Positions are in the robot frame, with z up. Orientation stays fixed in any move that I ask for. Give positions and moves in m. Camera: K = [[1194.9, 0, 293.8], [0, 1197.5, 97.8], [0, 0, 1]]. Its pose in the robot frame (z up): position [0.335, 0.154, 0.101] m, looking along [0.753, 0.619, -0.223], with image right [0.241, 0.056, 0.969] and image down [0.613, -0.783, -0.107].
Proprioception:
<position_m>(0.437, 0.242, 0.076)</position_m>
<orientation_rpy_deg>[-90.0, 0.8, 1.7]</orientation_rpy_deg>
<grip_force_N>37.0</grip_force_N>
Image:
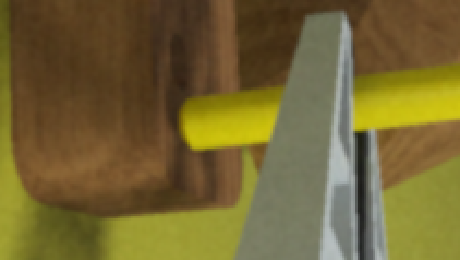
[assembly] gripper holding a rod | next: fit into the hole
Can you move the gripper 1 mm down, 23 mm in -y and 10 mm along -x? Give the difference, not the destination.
(-0.010, -0.023, -0.001)

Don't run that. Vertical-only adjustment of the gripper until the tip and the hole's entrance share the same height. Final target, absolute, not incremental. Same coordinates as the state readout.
(0.437, 0.242, 0.074)
